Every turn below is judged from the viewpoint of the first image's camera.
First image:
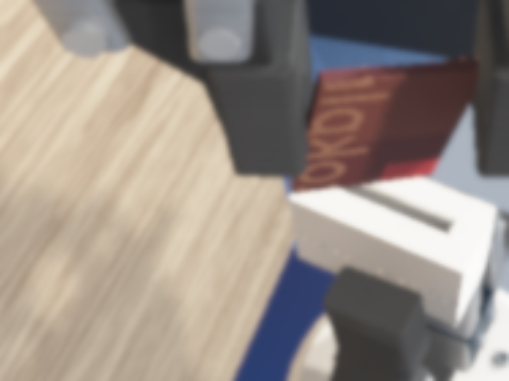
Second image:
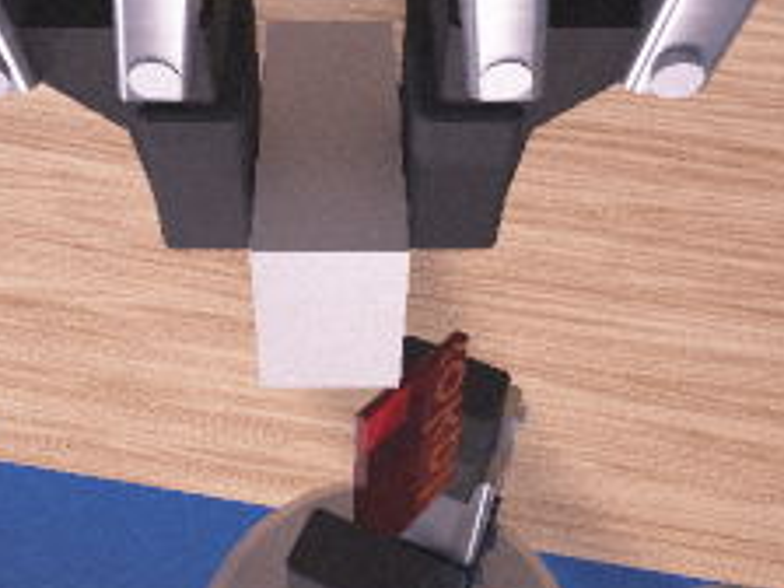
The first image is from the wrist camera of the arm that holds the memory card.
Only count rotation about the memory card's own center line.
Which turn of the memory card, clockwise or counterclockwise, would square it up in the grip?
clockwise
